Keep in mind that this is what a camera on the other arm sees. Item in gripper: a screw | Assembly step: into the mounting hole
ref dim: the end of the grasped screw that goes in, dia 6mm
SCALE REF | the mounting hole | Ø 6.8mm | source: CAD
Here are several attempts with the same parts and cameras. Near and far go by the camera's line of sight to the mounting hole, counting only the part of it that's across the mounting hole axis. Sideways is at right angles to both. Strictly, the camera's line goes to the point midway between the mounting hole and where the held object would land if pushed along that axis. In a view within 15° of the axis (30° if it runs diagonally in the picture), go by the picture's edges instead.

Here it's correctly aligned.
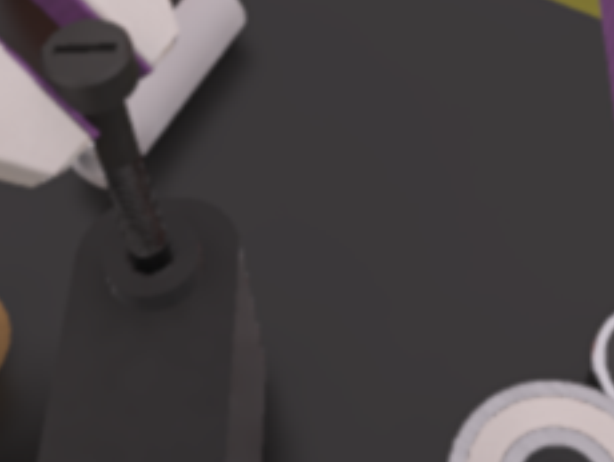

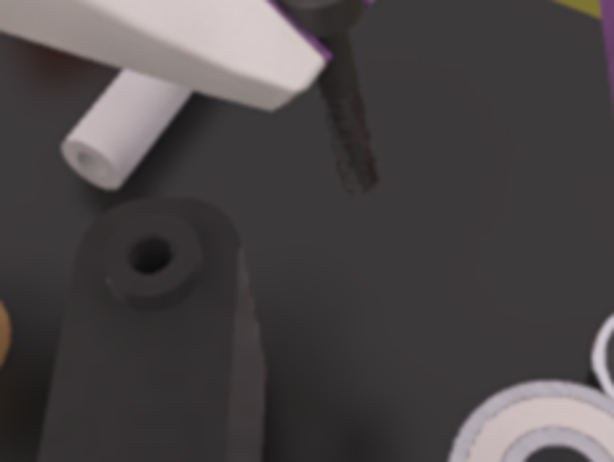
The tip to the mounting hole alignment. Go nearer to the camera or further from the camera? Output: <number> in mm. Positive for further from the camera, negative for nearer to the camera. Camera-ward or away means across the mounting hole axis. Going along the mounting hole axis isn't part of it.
-4.7

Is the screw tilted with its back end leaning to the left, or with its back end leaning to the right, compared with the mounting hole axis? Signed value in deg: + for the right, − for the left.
-5

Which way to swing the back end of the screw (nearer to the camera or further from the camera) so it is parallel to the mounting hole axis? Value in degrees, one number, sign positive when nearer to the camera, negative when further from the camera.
+5

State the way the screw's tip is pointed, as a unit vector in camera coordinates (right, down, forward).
[0.16, 0.72, 0.67]

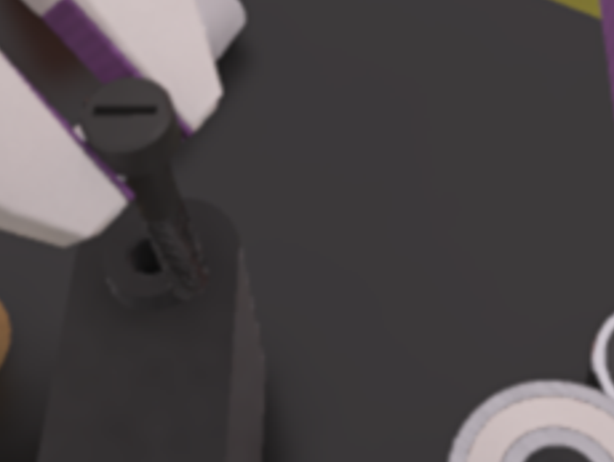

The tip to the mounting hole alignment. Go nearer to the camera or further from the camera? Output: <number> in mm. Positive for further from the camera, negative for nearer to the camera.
+7.1

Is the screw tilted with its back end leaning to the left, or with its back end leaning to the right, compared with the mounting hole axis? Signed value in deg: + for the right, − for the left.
-2

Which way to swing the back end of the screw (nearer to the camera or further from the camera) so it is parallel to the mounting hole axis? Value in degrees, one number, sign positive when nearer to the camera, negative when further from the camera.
-2

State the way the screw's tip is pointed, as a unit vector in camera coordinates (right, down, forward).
[0.09, 0.64, 0.76]

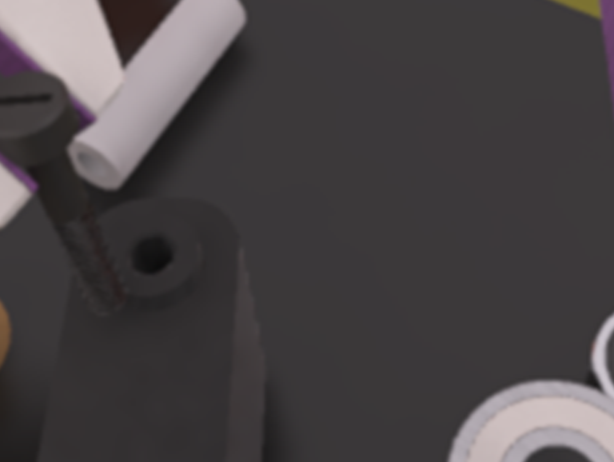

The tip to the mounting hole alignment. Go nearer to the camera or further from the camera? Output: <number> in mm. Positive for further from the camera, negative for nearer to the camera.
+5.0

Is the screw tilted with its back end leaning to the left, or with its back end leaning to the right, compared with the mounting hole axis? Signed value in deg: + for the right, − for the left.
-1

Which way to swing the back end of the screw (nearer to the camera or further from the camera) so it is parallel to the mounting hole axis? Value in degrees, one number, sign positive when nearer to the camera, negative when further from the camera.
+5

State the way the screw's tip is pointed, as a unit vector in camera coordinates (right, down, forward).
[0.12, 0.72, 0.68]

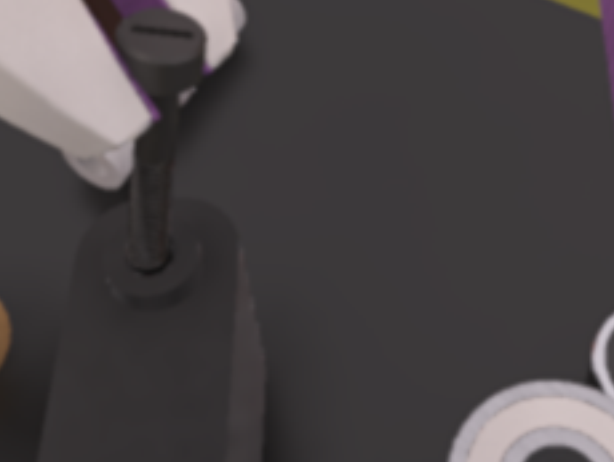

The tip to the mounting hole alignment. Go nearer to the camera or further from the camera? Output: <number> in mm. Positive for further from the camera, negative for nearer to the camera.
+1.9

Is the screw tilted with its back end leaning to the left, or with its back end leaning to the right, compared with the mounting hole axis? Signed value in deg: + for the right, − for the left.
+14

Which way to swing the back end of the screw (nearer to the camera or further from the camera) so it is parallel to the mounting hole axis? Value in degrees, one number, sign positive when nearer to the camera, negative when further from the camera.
+4

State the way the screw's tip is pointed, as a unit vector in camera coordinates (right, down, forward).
[-0.15, 0.78, 0.61]

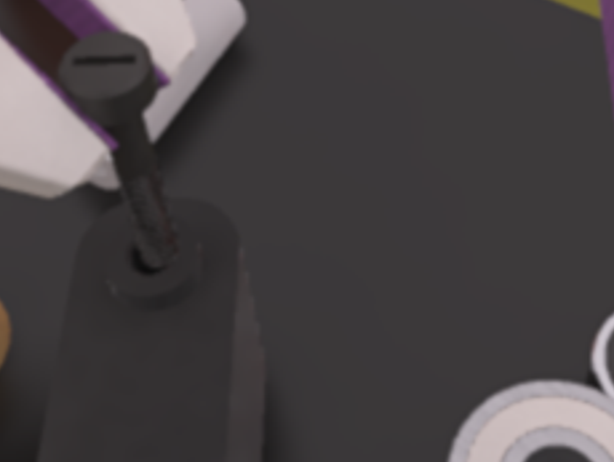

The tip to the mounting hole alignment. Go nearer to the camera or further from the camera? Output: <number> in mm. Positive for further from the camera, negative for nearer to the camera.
+1.4

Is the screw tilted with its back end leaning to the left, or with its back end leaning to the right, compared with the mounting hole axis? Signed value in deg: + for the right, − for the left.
0

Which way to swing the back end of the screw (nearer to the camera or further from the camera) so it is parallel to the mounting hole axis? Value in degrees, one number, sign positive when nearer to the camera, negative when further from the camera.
0

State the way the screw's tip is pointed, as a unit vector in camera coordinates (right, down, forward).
[0.06, 0.69, 0.73]

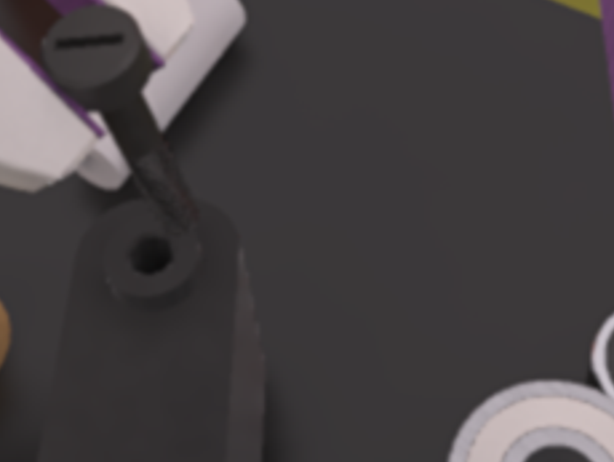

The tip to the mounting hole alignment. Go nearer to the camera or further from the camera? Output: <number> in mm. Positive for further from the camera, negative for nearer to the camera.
+5.5

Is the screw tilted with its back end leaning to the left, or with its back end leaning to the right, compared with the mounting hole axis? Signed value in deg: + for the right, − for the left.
-6

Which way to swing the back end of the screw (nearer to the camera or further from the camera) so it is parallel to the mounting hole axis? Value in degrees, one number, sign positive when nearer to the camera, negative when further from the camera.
-5

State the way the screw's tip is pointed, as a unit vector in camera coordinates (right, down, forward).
[0.13, 0.58, 0.81]
